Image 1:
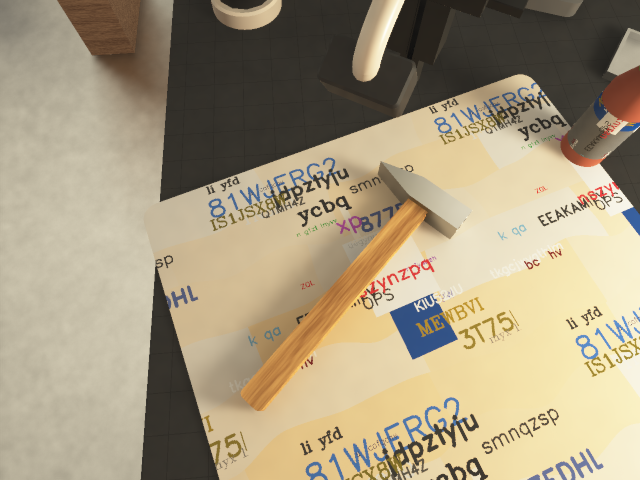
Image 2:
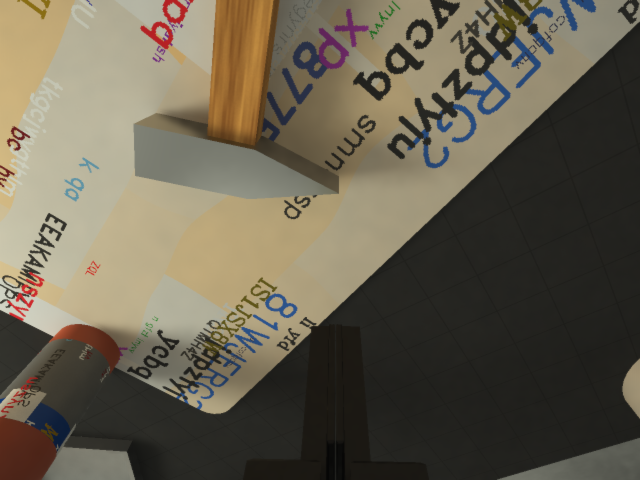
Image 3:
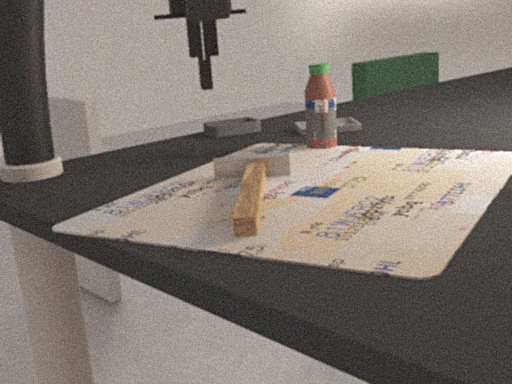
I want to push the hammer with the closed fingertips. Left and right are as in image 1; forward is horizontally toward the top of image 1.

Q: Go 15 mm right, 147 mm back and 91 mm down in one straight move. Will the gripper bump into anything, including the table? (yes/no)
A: no
